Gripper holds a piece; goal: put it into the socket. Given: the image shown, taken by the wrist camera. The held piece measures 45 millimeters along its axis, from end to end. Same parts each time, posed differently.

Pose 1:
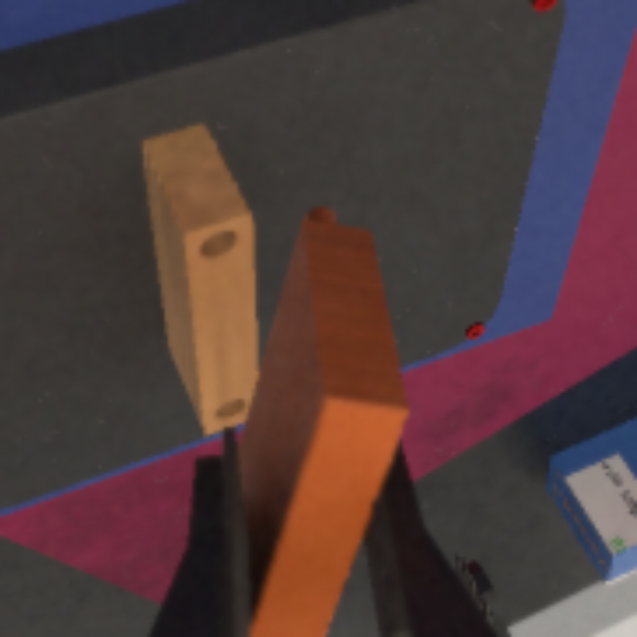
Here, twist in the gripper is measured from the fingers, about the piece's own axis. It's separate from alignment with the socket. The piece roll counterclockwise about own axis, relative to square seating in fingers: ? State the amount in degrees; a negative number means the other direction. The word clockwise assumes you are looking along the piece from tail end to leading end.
-17
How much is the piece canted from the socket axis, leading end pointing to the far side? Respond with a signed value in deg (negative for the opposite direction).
22
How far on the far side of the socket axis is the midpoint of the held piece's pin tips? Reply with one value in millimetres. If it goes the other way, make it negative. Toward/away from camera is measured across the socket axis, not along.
0
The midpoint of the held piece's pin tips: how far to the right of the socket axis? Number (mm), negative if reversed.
7
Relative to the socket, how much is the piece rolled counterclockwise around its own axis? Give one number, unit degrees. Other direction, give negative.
-17
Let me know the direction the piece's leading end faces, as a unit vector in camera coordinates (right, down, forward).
[-0.03, -0.51, 0.86]
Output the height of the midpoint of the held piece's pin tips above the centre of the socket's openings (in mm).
5

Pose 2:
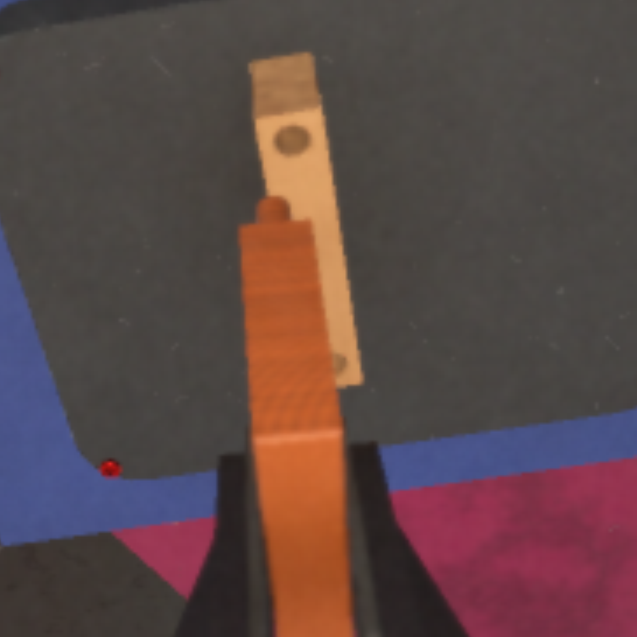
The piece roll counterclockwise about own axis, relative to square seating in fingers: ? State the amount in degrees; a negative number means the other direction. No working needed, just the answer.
0
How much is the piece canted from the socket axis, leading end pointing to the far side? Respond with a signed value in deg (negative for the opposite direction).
-5
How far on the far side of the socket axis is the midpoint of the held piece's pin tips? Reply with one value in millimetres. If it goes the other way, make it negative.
1
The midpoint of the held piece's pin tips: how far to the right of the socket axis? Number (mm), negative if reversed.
-5
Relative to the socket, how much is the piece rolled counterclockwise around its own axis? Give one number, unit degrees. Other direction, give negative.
-4
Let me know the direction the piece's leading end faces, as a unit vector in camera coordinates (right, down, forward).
[-0.05, -0.61, 0.79]
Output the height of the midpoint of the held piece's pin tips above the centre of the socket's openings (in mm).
13

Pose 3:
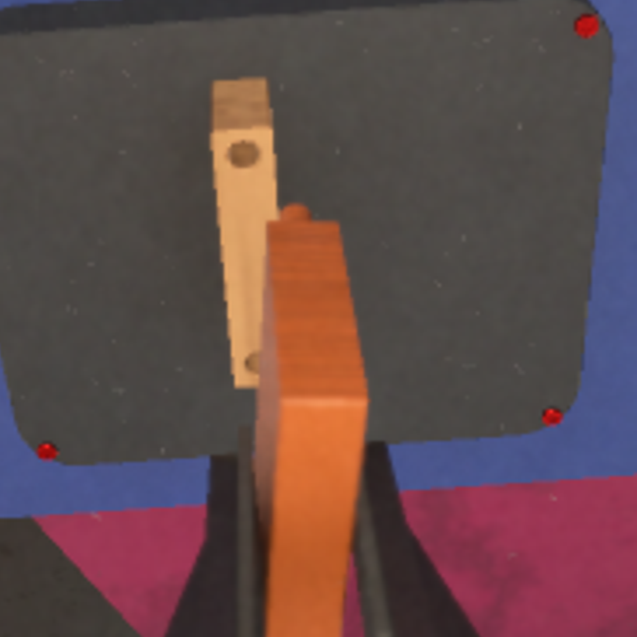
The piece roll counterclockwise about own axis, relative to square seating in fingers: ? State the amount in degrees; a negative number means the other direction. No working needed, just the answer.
-7
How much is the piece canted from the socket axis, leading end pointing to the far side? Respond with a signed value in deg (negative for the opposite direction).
0
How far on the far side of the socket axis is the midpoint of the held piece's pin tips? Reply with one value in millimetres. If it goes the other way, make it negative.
-6
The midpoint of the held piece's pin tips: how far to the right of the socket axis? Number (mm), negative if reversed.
5
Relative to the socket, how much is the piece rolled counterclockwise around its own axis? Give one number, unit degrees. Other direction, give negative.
-6
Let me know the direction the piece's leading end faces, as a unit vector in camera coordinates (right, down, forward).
[-0.03, -0.51, 0.86]
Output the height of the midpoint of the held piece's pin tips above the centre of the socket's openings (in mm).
28

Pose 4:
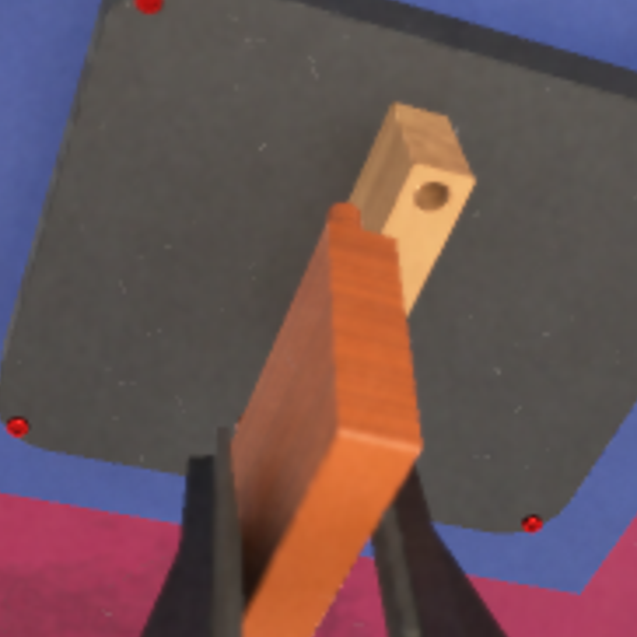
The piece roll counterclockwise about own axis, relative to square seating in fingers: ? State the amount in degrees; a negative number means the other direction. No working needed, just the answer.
-22
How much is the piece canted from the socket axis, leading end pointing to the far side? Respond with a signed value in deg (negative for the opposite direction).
-3
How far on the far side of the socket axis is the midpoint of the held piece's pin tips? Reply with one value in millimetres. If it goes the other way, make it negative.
-7
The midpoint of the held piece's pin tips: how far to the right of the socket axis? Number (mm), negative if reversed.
-13
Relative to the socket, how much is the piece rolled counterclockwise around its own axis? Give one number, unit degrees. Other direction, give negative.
2
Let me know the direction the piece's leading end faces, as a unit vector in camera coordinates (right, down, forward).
[0.02, -0.60, 0.80]
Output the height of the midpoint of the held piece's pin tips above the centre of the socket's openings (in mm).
8

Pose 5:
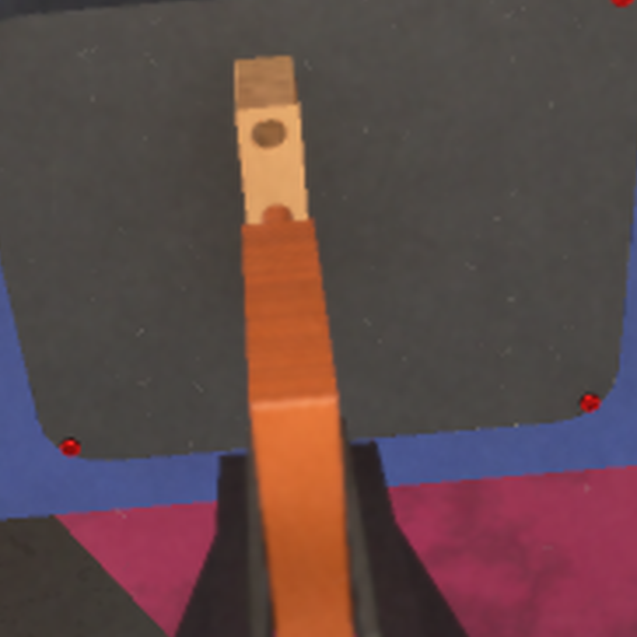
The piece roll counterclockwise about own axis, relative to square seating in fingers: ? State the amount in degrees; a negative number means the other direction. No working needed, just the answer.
0
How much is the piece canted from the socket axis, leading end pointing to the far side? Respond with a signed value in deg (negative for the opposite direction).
0
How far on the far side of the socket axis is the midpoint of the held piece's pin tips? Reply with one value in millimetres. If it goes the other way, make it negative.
0
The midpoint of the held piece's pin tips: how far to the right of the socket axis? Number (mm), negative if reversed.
0
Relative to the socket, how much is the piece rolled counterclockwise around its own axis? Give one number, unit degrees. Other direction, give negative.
0
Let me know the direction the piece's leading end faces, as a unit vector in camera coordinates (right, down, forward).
[-0.03, -0.51, 0.86]
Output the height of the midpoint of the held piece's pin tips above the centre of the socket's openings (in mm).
23

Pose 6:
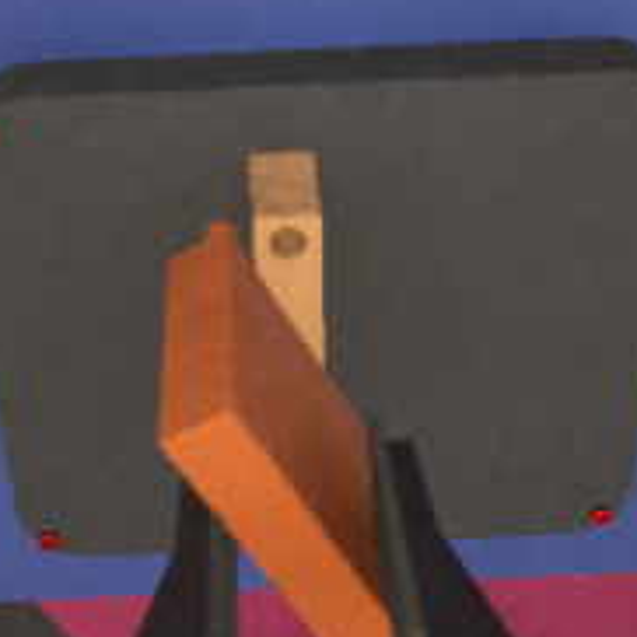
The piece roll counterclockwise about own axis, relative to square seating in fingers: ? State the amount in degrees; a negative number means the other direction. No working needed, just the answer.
24
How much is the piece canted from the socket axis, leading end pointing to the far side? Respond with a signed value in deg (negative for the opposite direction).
0
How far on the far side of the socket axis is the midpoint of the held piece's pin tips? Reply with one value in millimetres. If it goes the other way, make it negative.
-7
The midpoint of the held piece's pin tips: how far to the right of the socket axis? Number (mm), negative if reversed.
1
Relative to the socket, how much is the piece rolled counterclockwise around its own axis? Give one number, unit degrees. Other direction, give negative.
27
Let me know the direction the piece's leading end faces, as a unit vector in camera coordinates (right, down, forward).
[-0.03, -0.51, 0.86]
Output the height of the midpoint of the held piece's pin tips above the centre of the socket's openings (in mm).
3

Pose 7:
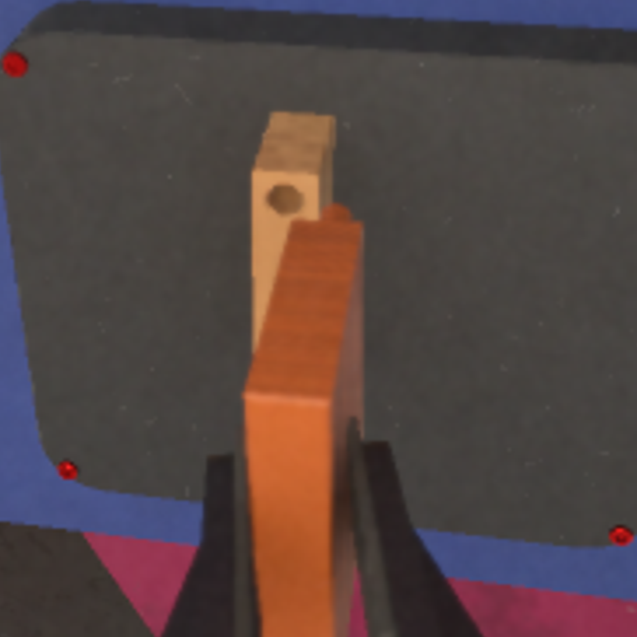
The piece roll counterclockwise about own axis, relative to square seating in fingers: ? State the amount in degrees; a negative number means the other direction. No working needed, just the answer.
-3
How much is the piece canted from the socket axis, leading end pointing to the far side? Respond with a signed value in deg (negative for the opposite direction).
0
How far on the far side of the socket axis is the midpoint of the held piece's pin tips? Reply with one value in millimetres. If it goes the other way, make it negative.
-3
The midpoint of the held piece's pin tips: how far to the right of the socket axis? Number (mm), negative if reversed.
8
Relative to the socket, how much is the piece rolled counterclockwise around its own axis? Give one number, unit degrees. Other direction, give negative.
2
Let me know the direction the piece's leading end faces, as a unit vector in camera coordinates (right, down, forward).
[0.17, -0.51, 0.84]
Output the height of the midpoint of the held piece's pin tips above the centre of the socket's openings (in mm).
6

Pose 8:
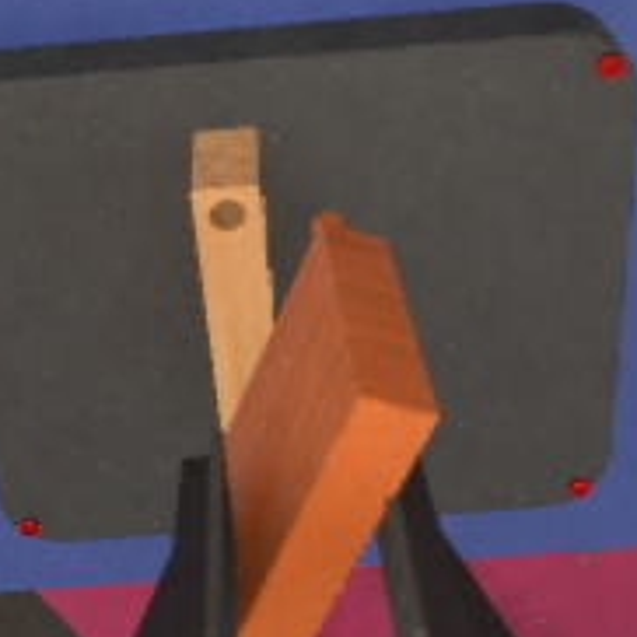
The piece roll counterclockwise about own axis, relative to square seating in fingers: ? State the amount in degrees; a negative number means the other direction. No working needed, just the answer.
-25
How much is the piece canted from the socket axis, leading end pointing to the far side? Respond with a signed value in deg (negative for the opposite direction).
0
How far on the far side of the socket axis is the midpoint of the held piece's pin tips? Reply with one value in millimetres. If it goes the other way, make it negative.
-4
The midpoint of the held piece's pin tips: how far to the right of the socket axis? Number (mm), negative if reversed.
5
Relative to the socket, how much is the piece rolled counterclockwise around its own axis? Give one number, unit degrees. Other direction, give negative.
-25
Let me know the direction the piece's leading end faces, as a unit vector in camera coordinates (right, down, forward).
[-0.06, -0.51, 0.86]
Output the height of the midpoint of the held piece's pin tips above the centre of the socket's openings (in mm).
6
